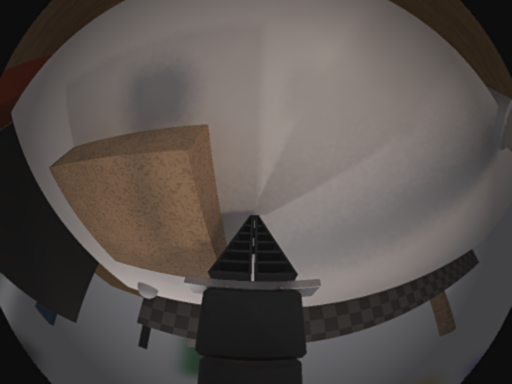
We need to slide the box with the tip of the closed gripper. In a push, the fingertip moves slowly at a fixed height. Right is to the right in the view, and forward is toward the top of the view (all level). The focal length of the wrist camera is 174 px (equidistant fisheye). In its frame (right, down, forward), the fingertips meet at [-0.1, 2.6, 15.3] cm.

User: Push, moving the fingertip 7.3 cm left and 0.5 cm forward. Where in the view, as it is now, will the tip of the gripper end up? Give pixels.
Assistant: [176, 214]

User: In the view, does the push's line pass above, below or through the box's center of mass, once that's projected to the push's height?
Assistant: Through it

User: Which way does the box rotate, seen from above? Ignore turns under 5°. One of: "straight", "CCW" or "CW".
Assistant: straight
